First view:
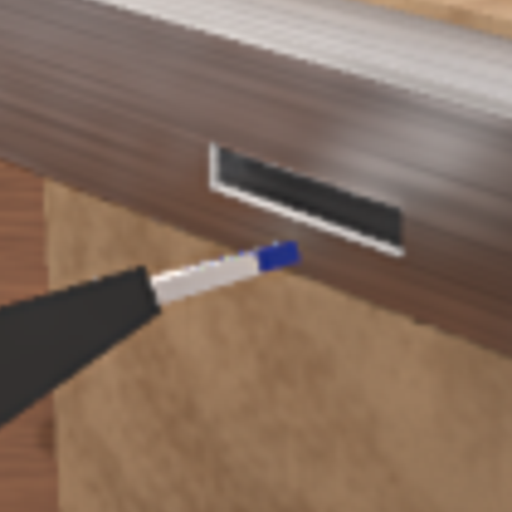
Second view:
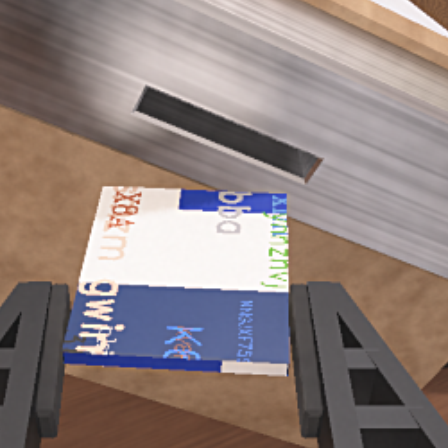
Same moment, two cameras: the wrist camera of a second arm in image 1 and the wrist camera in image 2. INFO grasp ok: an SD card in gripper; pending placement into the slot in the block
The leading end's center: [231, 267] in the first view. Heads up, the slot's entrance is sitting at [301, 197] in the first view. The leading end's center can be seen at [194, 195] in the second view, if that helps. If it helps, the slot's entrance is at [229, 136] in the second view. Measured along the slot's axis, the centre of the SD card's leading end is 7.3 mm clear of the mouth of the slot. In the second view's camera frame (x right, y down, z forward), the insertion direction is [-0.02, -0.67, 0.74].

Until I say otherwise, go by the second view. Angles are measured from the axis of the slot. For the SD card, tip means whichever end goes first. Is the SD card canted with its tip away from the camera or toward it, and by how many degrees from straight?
Tip away from the camera, 3.3°
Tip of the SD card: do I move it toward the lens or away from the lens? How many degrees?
Toward the lens, 3.3°
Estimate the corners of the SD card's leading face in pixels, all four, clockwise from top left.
[103, 185], [286, 193], [285, 206], [104, 198]
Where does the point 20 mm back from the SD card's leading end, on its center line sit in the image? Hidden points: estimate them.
[183, 292]
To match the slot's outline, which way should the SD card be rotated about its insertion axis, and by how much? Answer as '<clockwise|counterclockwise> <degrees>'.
clockwise 26.0
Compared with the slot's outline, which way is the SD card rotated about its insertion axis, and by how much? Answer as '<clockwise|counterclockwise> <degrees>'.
counterclockwise 26.0
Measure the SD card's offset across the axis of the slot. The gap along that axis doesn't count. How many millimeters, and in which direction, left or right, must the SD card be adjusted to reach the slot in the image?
5.2 mm, right
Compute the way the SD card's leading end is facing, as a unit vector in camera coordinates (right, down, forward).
[0.08, -0.63, 0.77]
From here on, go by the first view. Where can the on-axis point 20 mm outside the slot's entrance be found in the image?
[149, 252]
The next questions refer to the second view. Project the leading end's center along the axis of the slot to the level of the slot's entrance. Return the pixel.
[192, 163]
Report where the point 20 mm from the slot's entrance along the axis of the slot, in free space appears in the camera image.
[239, 230]
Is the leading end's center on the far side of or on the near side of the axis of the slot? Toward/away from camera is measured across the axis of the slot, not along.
far side
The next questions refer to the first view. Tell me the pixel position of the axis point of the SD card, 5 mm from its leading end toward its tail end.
[190, 279]
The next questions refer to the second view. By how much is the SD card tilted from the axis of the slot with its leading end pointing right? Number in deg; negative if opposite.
5.3
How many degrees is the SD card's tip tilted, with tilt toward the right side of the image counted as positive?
5.3°
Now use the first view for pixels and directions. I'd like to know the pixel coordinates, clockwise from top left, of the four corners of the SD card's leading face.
[166, 273], [296, 239], [302, 260], [172, 293]
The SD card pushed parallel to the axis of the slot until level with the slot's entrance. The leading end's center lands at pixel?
[284, 247]
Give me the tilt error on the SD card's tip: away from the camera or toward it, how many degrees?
Toward the camera, 5.4°
